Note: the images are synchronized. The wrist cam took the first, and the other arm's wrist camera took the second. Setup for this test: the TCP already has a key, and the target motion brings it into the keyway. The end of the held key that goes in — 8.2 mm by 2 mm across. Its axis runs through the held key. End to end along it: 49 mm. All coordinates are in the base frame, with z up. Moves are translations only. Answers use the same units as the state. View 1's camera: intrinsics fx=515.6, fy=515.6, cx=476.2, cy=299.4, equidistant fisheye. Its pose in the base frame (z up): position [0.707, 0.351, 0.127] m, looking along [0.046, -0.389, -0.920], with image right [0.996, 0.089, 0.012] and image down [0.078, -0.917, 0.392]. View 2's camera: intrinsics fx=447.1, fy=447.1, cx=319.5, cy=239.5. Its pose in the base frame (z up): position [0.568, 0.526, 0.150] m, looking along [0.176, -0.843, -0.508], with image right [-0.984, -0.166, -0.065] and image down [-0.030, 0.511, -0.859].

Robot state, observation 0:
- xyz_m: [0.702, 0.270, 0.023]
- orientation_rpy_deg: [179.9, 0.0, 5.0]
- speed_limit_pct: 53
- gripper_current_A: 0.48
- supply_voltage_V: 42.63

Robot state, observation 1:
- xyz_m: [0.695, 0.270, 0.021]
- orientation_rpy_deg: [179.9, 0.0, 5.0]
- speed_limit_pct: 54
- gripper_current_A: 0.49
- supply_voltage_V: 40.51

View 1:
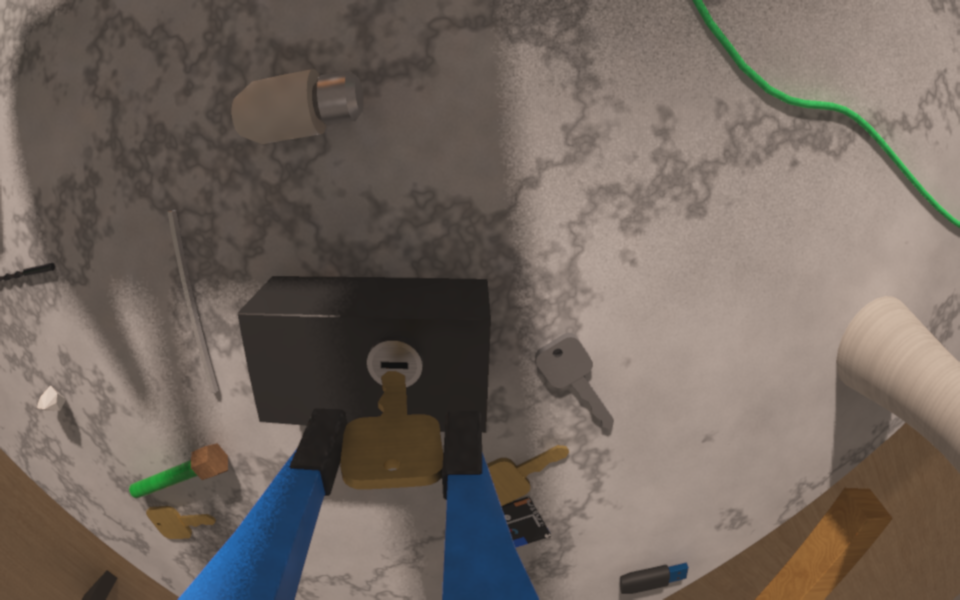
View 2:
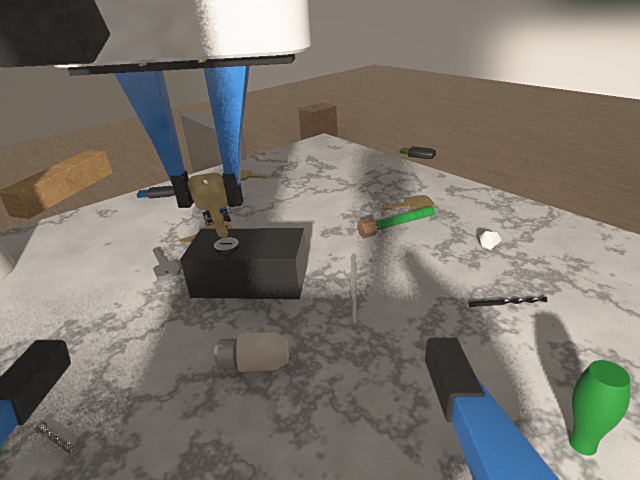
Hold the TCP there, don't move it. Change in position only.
[0.000, 0.000, 0.000]
